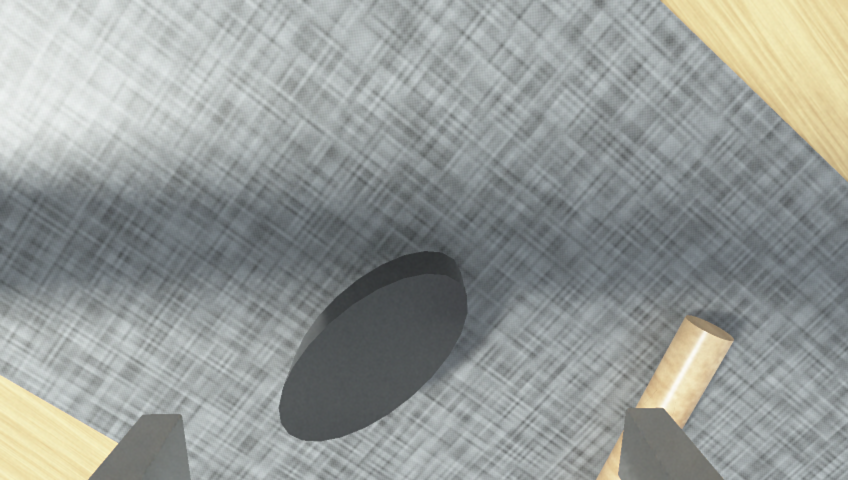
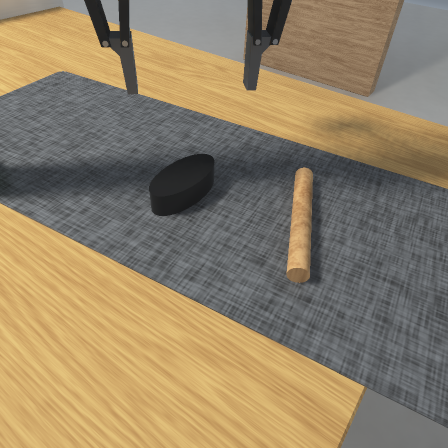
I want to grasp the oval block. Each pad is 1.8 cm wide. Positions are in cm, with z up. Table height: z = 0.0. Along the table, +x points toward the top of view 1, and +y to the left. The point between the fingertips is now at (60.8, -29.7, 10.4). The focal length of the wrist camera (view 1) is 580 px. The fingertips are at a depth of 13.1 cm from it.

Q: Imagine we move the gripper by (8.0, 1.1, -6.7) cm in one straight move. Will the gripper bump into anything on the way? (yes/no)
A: no

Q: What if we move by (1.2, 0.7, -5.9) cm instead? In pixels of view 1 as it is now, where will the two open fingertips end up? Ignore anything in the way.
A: (226, 297) and (536, 295)

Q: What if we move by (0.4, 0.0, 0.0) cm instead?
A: (183, 434) and (624, 428)
